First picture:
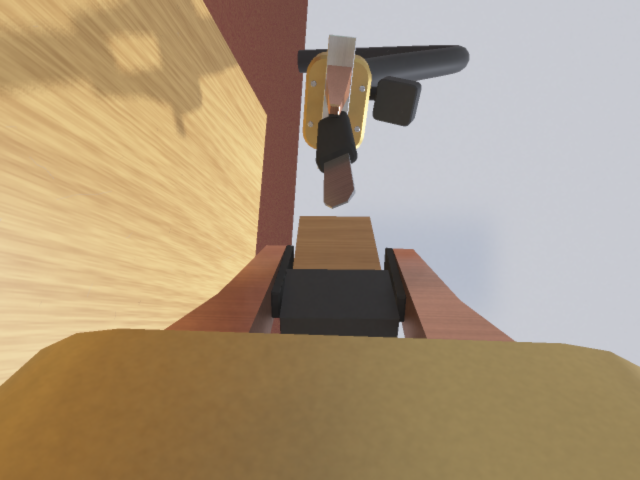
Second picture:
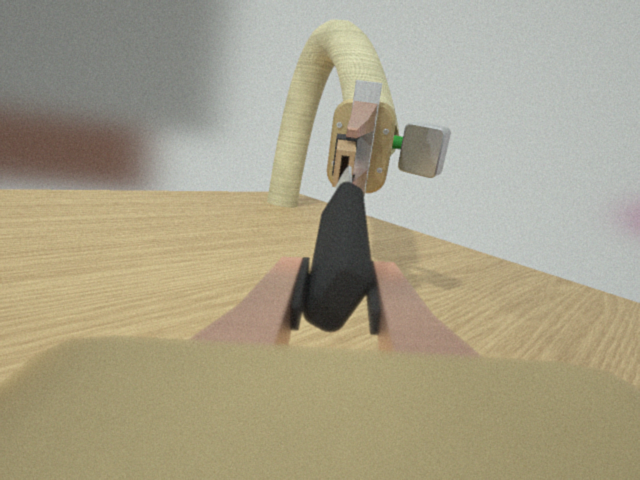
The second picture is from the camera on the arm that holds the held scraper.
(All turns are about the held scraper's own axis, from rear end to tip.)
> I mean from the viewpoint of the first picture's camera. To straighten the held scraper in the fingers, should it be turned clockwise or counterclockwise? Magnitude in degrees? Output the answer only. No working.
Clockwise, 29.0°
